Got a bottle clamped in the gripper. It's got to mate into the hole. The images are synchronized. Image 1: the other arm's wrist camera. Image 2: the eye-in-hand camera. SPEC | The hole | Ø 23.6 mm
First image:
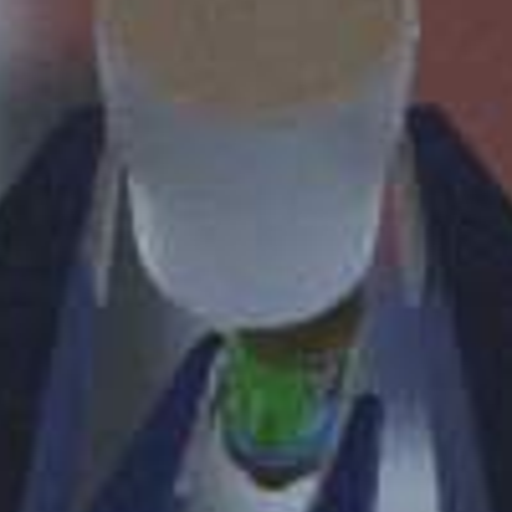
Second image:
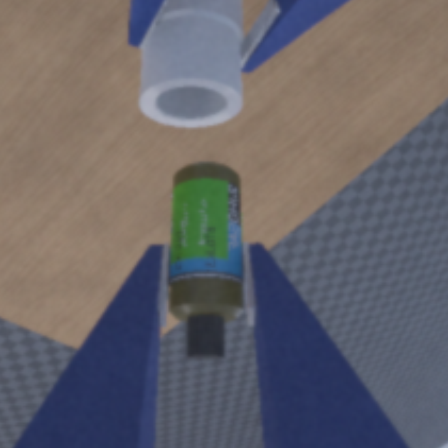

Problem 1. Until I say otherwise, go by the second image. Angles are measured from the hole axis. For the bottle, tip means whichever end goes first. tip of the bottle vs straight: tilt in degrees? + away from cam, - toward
+6°
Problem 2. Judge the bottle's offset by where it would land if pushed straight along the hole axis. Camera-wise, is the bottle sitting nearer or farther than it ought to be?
farther
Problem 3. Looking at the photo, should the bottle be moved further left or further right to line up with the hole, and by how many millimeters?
Further left, 5.2 mm
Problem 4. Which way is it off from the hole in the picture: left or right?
Right
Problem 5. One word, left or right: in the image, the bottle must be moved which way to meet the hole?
left
